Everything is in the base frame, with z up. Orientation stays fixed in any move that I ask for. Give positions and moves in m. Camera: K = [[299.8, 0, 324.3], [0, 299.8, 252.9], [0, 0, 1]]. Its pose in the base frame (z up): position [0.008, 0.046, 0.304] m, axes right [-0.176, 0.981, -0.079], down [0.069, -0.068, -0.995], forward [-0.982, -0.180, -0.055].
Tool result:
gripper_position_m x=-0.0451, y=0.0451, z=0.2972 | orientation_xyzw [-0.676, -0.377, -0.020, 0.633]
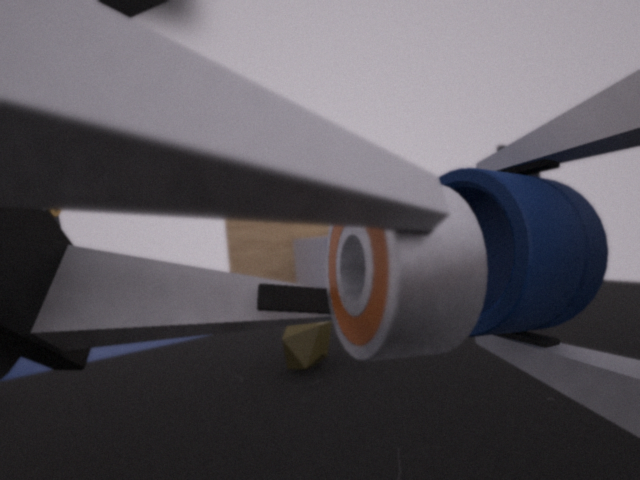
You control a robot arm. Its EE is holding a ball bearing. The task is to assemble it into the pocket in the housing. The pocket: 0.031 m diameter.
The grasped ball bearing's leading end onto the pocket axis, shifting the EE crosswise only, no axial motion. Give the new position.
x=-0.0541, y=0.0401, z=0.3000
